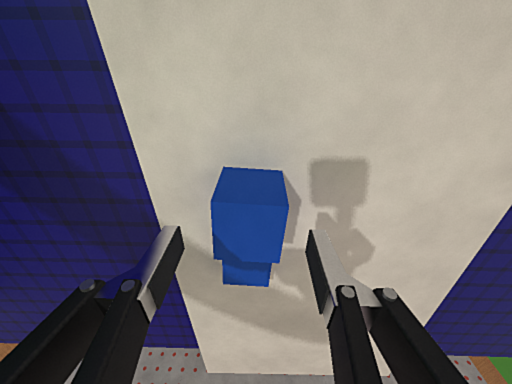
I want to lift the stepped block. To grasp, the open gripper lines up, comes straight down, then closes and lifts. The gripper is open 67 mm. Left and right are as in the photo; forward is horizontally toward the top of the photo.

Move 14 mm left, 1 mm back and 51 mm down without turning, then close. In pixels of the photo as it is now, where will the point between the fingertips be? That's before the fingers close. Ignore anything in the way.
[230, 191]

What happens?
A finger hits the stepped block on the way in.

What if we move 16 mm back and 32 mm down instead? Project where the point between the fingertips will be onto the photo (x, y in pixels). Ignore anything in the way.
[248, 223]

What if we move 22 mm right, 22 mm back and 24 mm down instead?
[279, 238]
